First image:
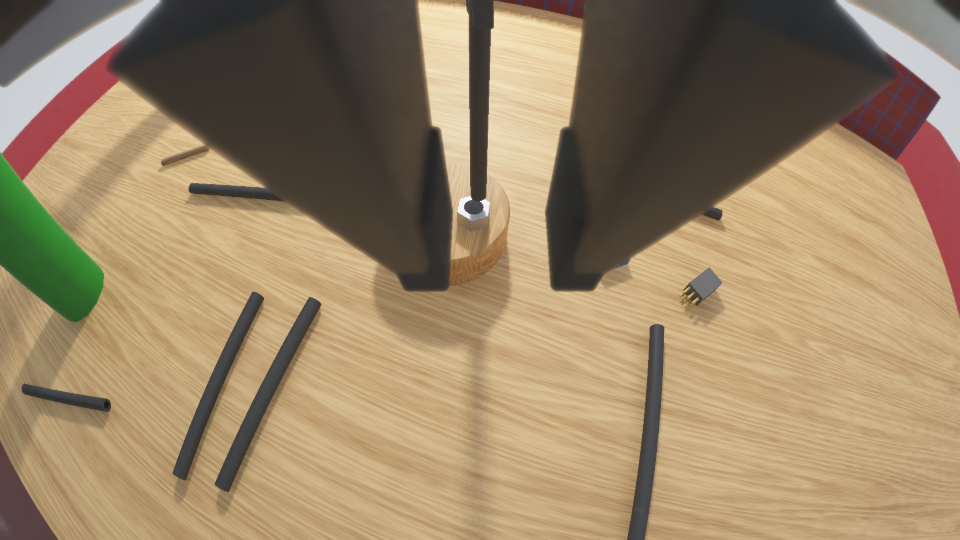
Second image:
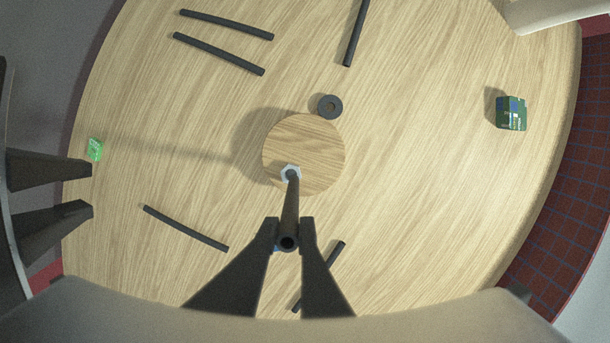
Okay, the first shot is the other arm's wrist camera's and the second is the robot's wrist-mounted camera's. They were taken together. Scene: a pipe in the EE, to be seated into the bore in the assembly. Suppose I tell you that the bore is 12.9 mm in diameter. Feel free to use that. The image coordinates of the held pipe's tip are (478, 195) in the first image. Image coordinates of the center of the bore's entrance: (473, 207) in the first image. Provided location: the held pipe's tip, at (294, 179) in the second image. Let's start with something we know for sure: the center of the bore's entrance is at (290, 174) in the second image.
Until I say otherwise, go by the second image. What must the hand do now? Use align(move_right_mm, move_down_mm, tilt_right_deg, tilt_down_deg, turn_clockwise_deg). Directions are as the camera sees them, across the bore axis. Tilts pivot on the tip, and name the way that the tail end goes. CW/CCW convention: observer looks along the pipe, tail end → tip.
align(-3.6, -3.4, -1, 1, 0)
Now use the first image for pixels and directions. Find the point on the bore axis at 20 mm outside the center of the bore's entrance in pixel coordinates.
(474, 185)
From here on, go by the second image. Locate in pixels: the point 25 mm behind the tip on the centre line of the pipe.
(293, 184)
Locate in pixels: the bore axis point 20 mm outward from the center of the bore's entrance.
(289, 179)
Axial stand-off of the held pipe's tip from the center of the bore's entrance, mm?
6 mm
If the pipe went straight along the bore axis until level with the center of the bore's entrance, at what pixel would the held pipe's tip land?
(294, 178)
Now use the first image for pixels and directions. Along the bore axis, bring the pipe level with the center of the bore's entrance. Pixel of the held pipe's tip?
(478, 202)
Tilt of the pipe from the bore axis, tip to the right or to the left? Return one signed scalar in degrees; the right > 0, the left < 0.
1
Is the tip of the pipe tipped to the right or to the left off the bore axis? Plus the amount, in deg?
Right, 1°
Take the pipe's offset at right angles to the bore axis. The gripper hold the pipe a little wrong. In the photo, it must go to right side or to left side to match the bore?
Left side
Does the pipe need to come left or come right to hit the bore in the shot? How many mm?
Left, 3 mm
